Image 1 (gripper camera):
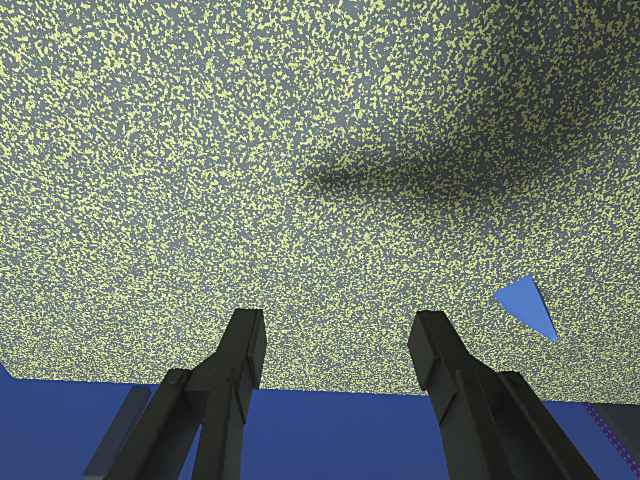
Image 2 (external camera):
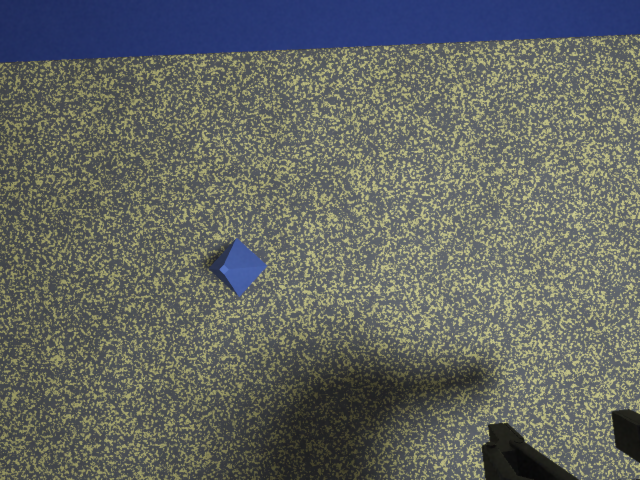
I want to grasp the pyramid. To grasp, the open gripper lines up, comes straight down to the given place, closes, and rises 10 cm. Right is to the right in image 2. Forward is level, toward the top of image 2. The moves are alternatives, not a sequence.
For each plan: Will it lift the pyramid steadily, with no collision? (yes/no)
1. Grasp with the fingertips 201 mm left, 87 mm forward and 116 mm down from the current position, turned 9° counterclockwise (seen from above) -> no
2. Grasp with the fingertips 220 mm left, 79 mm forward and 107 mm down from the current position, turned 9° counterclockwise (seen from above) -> no
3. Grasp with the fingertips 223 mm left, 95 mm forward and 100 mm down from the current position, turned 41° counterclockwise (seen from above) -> yes
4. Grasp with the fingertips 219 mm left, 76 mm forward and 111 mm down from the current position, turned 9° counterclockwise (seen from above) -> no
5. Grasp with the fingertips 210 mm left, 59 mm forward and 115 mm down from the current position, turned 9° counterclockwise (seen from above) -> no
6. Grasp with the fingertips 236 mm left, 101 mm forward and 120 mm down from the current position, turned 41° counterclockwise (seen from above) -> yes
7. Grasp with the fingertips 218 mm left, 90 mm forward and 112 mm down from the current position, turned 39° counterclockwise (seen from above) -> yes
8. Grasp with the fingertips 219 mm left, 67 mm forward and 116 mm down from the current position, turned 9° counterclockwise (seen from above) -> no
